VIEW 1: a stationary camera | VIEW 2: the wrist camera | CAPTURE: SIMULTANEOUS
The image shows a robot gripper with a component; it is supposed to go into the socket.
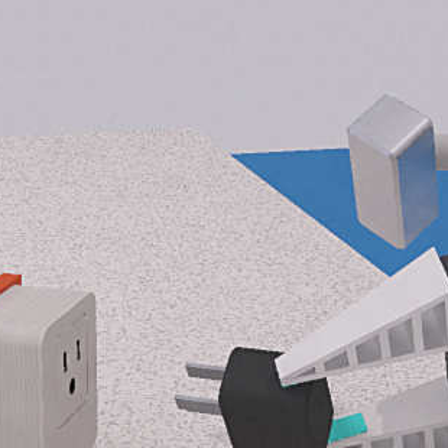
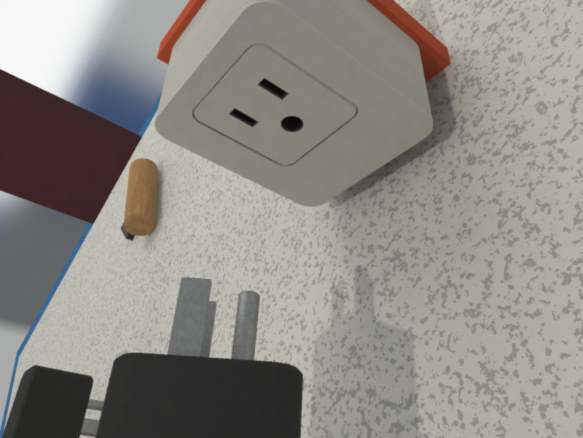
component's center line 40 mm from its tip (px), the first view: [300, 409]
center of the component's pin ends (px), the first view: [184, 394]

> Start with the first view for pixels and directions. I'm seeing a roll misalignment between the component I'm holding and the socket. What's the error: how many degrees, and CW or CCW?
36° CCW

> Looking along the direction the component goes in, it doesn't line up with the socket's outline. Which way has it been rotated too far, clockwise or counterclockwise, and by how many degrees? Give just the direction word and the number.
counterclockwise 36
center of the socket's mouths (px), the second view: [274, 113]
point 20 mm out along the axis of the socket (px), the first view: [126, 375]
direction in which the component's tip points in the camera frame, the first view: [-0.94, -0.05, 0.33]

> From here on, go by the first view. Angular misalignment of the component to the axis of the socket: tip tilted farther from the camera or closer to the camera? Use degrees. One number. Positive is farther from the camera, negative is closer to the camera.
3

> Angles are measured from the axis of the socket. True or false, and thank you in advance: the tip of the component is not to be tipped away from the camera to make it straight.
True
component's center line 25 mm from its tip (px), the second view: [207, 410]
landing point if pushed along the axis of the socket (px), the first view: [57, 380]
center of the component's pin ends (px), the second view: [223, 291]
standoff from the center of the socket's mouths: 45.4 mm
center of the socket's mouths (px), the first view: [72, 370]
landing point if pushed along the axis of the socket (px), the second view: [239, 139]
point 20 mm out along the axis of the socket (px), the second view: [270, 174]

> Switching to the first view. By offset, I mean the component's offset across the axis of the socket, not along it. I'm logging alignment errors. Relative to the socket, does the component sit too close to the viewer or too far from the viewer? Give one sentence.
It sits too close to the viewer.

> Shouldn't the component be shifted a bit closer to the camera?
No

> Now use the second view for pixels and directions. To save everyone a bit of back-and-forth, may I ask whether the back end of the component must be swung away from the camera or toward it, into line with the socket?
Toward

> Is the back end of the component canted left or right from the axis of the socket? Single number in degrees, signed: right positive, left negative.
-1

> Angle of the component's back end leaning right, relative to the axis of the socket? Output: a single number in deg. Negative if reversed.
-1
